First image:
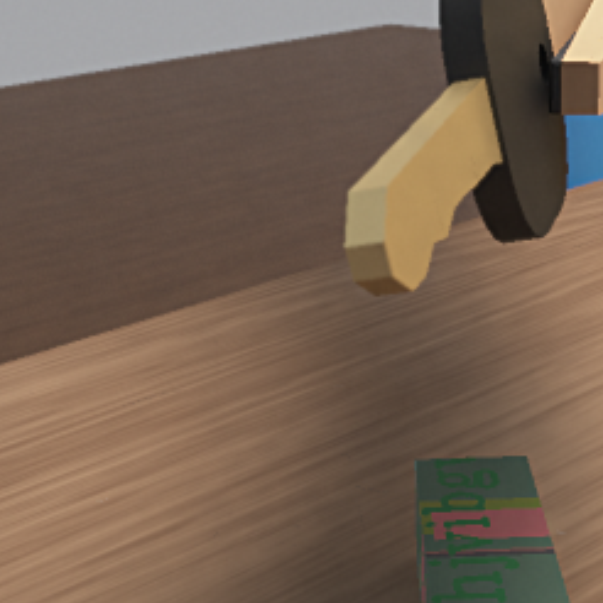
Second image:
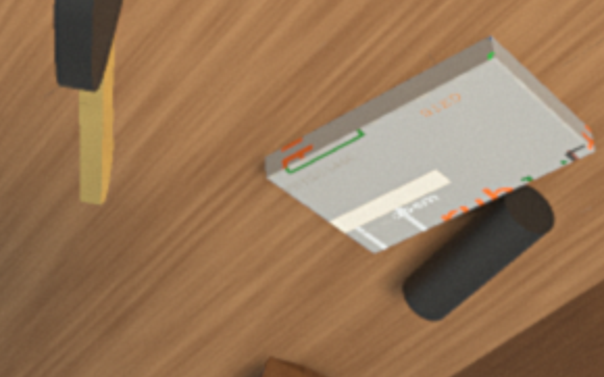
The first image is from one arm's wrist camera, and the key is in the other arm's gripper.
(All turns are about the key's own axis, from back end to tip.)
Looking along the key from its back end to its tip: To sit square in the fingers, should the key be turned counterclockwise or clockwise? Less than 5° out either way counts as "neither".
counterclockwise
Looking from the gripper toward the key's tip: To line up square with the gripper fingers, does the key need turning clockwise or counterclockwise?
counterclockwise
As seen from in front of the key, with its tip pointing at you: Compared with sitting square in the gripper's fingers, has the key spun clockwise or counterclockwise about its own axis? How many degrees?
counterclockwise, 12°
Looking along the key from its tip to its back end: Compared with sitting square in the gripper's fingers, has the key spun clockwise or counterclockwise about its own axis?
counterclockwise
